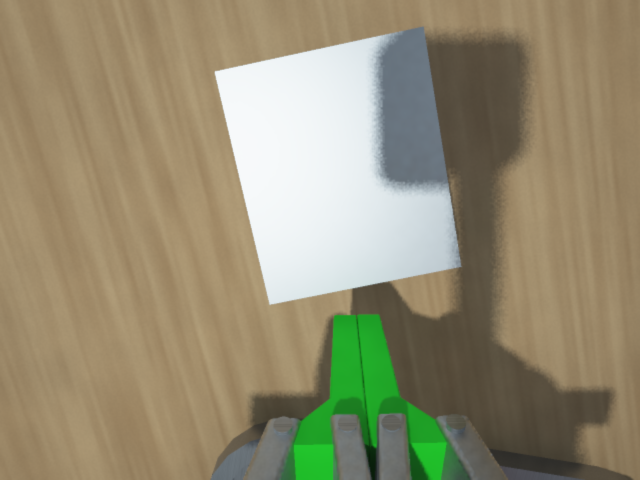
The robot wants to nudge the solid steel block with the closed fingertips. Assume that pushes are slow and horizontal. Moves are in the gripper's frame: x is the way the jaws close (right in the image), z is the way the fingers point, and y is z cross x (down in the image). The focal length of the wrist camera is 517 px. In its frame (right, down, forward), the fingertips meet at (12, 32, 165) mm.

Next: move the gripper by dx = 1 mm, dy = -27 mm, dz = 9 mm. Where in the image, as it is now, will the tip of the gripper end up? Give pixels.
(358, 253)

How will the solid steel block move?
It slides along with almost no turn.
